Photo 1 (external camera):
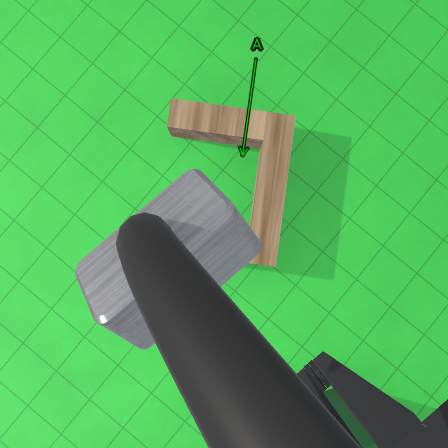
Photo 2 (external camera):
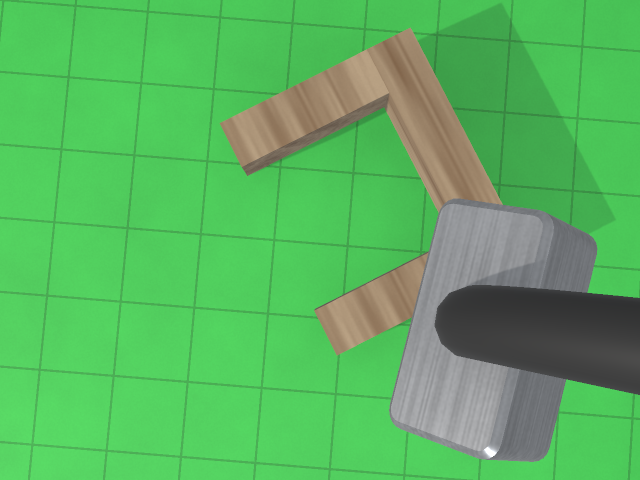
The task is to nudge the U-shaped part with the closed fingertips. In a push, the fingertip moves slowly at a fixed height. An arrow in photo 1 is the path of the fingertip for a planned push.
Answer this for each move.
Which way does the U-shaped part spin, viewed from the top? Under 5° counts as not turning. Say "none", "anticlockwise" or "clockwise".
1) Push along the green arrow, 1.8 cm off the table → none
